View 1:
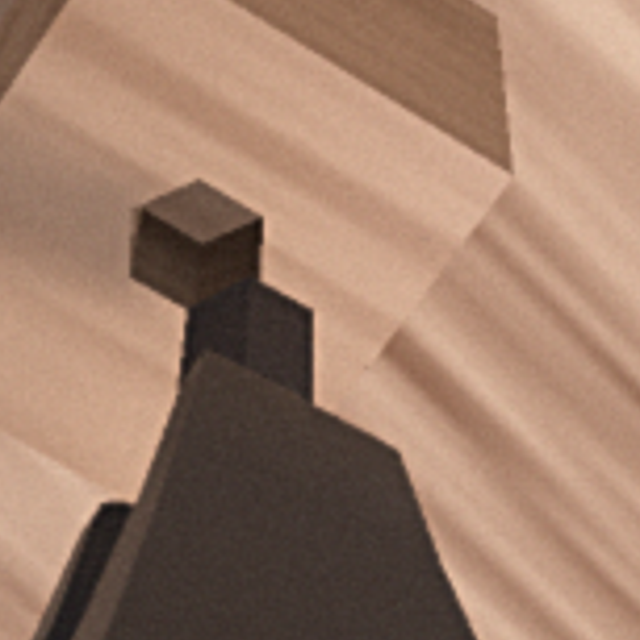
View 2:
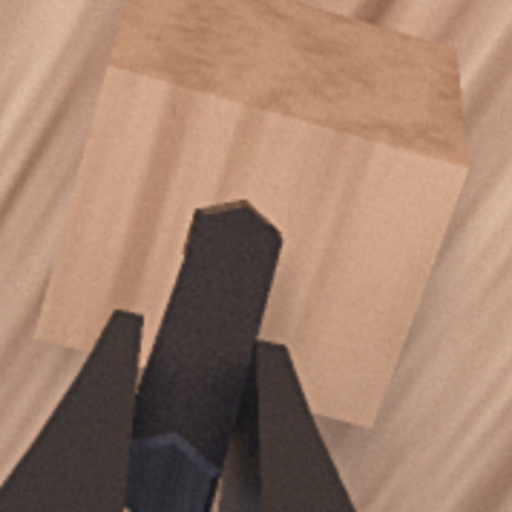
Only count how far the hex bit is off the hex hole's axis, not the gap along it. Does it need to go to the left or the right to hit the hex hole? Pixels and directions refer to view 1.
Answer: left
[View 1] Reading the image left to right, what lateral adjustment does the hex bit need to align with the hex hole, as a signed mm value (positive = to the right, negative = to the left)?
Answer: -3.9 mm
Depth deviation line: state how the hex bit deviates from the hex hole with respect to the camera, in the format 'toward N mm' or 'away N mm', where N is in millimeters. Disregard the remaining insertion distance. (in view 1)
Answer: away 1.7 mm
